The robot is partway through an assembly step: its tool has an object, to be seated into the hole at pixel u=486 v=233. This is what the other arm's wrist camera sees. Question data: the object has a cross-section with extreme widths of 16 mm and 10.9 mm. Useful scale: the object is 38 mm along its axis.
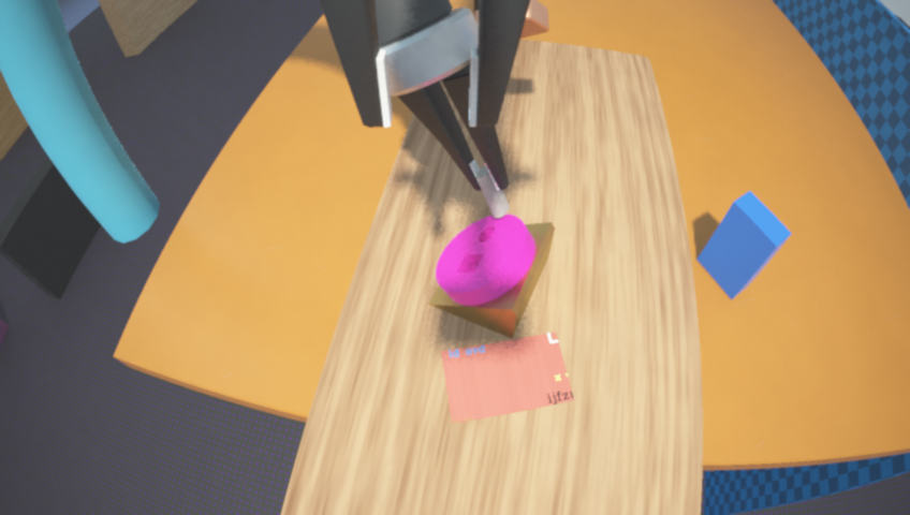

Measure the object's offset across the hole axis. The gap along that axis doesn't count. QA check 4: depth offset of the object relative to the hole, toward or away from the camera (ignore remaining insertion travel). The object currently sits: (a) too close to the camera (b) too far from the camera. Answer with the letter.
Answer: b
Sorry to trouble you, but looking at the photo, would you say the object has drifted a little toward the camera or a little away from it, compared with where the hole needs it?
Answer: away
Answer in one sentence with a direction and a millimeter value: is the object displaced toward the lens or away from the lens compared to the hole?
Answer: It is displaced 4.6 mm away from the lens.
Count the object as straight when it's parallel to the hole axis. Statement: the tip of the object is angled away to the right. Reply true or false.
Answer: false
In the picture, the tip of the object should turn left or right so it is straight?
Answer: right
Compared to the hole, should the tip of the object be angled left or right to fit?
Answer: Right.
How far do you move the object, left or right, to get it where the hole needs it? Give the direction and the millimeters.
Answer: 19.0 mm left
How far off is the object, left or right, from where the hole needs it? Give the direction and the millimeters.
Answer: 19.0 mm right
